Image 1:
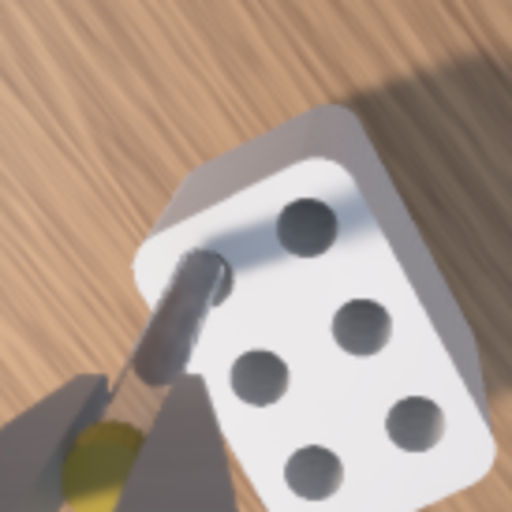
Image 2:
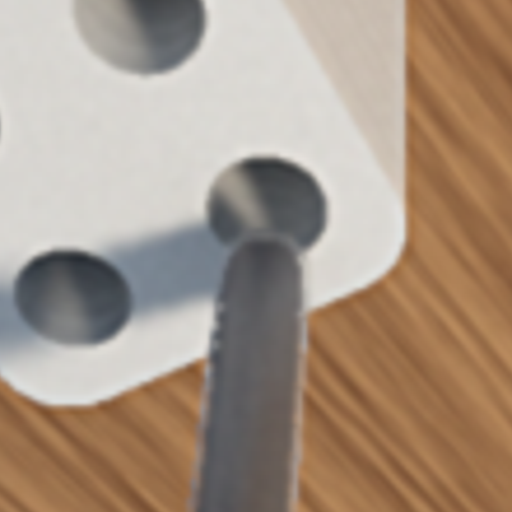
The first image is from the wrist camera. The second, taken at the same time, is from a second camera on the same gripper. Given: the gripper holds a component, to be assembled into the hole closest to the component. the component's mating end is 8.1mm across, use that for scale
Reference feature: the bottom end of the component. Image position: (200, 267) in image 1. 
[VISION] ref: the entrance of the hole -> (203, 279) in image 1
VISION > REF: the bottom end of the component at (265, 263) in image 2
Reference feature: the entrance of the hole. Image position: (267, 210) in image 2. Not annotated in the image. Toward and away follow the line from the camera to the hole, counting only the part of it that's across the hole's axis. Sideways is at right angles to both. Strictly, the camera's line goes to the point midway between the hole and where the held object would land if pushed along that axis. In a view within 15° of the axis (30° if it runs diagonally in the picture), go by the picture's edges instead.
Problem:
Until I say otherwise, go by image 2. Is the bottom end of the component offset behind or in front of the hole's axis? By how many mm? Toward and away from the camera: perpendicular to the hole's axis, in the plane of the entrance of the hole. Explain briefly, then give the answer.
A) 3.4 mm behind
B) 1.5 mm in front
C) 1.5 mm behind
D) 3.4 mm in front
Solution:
Image 2: tip at (265, 263), hole at (267, 210)
Image 1: tip at (200, 267), hole at (203, 279)
Let g be the gap along the axis, d the offset away from image 2's camera, and s the offset to the right in image 2
s ≈ 0.3 mm
In image 2 it looks 4.6 mm out along the axis: 0.54 g + 0.84 d = 4.6
In image 1 it looks -1.7 mm out along the axis: 0.37 g - 0.89 d + 0.26 s = -1.7
Solving: g = 3.3 mm, d = 3.4 mm
Final answer: A
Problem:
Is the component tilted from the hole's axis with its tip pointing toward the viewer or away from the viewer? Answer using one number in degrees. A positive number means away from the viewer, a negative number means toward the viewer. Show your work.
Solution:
If it were straight, the component would be seen about 34° from end-on
It's seen about 34° from end-on
Its tail end leans 34 - 34 = 0°
Final answer: 0
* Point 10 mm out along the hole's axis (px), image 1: (194, 300)
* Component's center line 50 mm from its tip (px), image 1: (142, 396)
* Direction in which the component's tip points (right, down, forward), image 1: [0.01, -0.18, 0.98]
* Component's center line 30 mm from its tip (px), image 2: (244, 485)
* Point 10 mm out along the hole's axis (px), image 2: (261, 275)
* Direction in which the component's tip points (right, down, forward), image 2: [0.00, -0.72, 0.69]
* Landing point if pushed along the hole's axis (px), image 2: (267, 242)
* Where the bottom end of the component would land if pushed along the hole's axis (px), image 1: (203, 261)
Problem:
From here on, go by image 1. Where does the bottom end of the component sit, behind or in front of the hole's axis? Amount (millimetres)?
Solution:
In front, 3.1 mm
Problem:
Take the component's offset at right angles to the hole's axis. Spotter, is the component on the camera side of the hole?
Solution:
Yes
